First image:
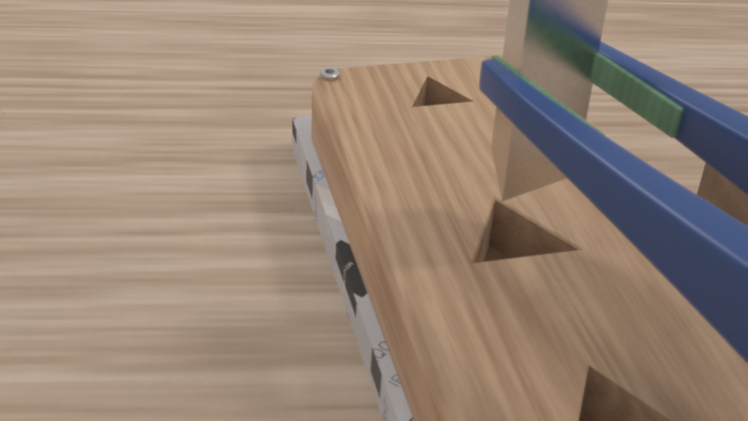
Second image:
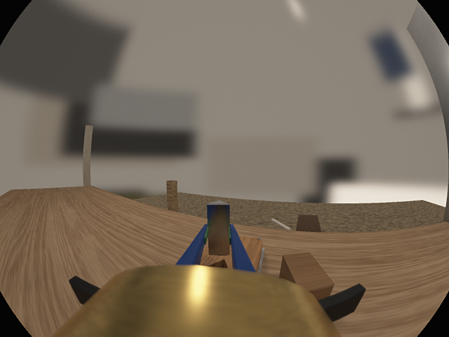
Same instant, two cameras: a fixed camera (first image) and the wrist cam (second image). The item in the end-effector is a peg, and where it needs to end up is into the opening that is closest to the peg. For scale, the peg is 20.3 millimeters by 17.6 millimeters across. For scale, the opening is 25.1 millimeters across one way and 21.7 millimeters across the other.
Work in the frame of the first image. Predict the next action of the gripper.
Twist the peg 17.7° clockwise, as seen from its rear end. Then slide it straight in.
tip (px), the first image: (522, 178)
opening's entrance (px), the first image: (516, 235)
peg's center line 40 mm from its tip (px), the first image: (546, 13)
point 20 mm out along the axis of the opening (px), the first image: (527, 162)
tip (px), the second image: (219, 253)
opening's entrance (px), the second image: (219, 265)
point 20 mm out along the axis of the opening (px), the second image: (219, 249)
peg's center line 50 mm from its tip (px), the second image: (218, 206)
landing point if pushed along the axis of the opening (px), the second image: (219, 265)
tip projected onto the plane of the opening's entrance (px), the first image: (513, 234)
